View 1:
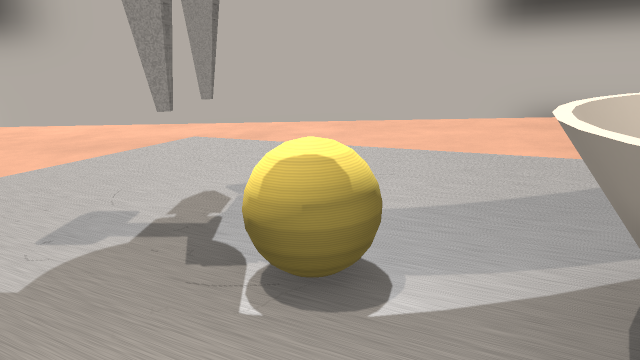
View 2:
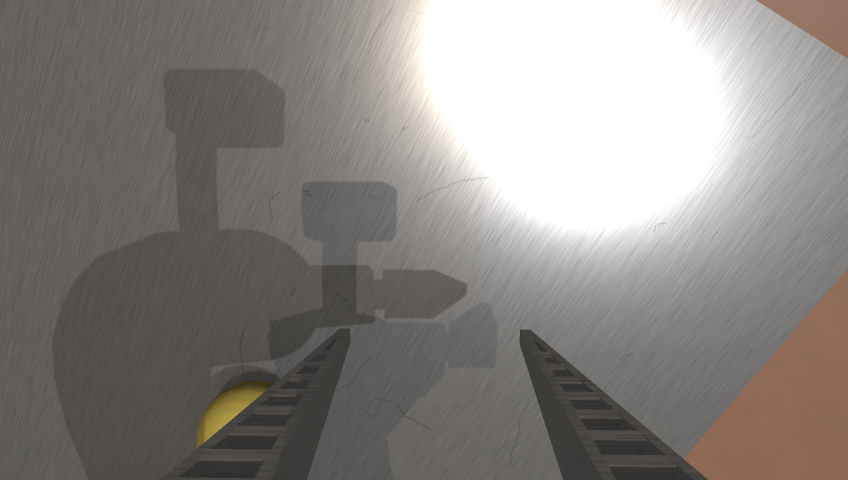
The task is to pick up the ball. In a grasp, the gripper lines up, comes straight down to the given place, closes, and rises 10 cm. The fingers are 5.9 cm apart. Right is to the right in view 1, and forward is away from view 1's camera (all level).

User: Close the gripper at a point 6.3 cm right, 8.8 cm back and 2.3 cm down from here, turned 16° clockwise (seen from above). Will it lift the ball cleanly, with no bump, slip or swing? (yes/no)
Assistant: yes
